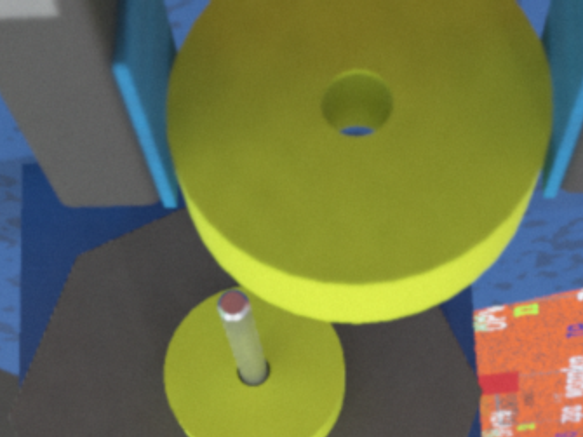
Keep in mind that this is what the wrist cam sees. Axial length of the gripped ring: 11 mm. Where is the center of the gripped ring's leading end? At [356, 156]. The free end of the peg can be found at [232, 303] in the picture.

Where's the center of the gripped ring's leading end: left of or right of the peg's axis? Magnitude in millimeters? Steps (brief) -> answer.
Leading end at [356, 156], peg at [232, 303]
Gap along the axis ≈ 68.7 mm
Pushed straight on, it lands at [355, 351]
Its miss has a component of 113.0 px right
Scale that way ≈ 5.18 px/mm
Offset = 113.0 / 5.18 = 21.8 mm
Answer: Right, 21.8 mm

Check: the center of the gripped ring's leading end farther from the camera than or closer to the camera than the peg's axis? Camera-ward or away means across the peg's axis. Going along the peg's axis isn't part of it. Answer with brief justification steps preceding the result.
Leading end at [356, 156], peg at [232, 303]
Gap along the axis ≈ 68.7 mm
Pushed straight on, it lands at [355, 351]
Its miss has a component of 67.3 px closer to the camera
Scale that way ≈ 4.91 px/mm
Offset = 67.3 / 4.91 = 13.7 mm
Answer: Closer
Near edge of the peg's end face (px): [234, 315]
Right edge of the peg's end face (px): [245, 301]
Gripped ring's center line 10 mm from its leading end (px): [357, 107]
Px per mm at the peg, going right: 5.1
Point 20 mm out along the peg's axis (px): [219, 258]
